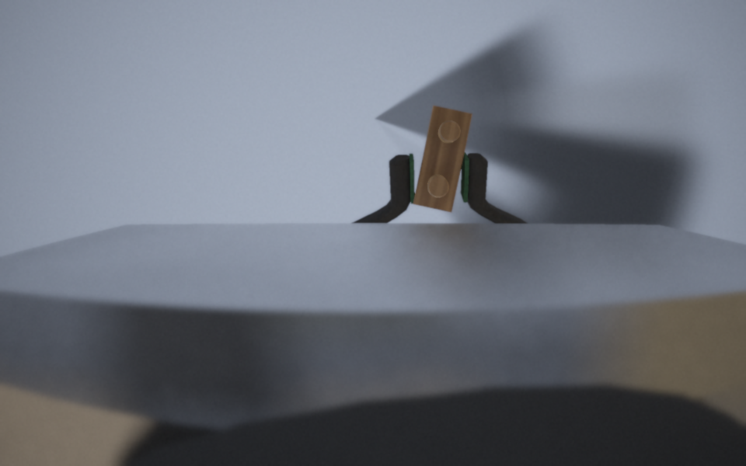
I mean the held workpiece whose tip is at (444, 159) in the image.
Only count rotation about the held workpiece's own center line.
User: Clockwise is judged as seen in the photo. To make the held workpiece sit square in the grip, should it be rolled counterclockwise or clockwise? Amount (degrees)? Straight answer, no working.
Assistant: 13° counterclockwise
